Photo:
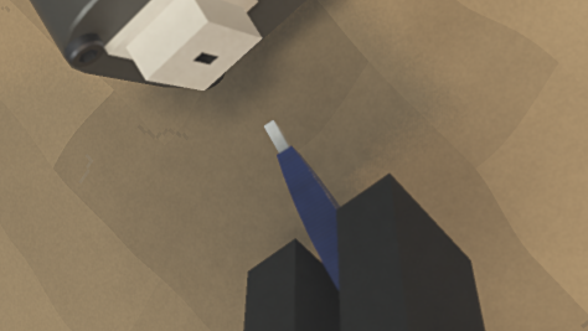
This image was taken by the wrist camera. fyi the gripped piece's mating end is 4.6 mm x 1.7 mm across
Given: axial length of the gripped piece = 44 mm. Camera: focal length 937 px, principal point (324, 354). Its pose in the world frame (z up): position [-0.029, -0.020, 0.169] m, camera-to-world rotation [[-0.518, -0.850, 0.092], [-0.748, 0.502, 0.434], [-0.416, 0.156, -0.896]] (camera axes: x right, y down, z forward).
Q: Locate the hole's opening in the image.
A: (205, 58)
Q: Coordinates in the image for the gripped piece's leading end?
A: (272, 126)
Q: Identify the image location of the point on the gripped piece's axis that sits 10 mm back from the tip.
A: (304, 182)
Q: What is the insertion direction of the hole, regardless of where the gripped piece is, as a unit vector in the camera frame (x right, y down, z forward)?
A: [-0.52, -0.85, 0.09]
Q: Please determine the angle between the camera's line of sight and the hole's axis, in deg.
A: 66.2
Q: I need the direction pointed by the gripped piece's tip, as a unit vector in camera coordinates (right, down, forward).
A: [-0.49, -0.87, 0.07]
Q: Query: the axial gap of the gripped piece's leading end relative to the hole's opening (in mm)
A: 14.0
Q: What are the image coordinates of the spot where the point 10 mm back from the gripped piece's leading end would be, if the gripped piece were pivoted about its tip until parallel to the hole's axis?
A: (306, 181)
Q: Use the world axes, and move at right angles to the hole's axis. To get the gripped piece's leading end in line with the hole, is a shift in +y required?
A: yes
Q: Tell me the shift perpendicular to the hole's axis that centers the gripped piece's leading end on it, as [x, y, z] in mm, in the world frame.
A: [0.0, 2.5, 2.2]
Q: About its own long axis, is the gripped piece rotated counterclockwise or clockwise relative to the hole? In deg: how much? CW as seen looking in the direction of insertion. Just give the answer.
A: 16.2 deg clockwise
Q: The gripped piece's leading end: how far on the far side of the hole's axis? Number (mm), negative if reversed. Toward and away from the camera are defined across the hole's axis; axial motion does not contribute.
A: 1.2
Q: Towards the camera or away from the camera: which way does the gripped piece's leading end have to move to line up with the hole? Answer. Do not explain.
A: towards
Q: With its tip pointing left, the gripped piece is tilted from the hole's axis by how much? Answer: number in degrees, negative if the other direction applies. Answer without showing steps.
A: -2.0
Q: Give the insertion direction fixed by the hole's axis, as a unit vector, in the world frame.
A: [1.00, 0.00, 0.00]
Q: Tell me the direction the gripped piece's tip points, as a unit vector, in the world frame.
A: [1.00, -0.04, 0.00]
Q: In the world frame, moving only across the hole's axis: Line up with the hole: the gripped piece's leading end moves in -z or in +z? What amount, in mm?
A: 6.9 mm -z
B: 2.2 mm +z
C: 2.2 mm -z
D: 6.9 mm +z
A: B
